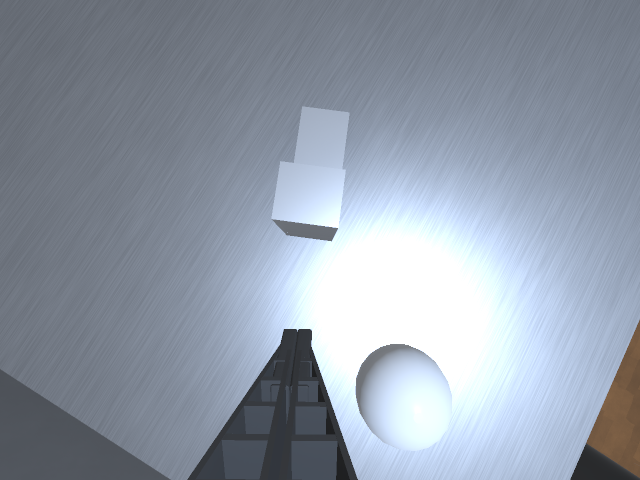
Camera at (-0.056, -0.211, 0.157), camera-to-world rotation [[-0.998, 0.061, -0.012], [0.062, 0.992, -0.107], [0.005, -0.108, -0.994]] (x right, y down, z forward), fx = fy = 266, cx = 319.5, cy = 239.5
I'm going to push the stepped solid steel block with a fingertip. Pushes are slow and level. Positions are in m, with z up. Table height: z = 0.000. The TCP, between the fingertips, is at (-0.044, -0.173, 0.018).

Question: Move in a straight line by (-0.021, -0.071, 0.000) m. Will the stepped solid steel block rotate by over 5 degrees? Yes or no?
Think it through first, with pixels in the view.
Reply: The push goes from (297, 345) to (329, 205).
In the view, it goes mostly up.
The center of mass is at (314, 187).
The push's line passes right of the center of mass.
Pushing up, right of the center of mass, turns it counterclockwise.
Answer: Yes

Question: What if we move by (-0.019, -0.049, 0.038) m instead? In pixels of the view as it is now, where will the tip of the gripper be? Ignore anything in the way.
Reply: (332, 239)

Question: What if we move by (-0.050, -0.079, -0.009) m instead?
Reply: (378, 192)

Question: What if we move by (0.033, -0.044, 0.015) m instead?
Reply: (219, 261)
